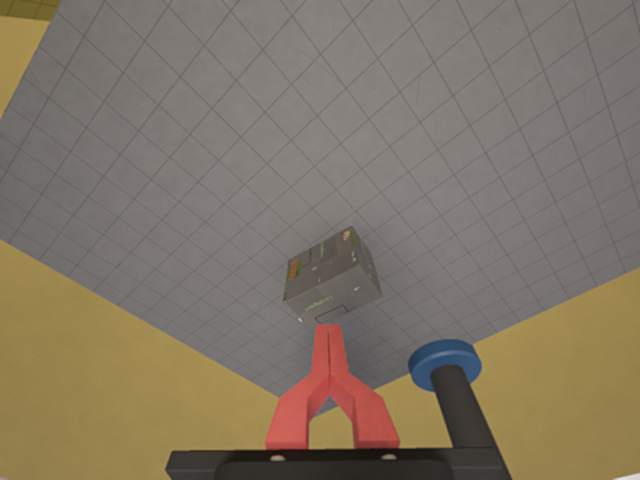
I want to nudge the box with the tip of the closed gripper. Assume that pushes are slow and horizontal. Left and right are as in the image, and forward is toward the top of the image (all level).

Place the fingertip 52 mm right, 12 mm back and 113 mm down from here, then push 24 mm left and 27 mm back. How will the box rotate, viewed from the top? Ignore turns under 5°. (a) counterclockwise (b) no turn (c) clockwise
b
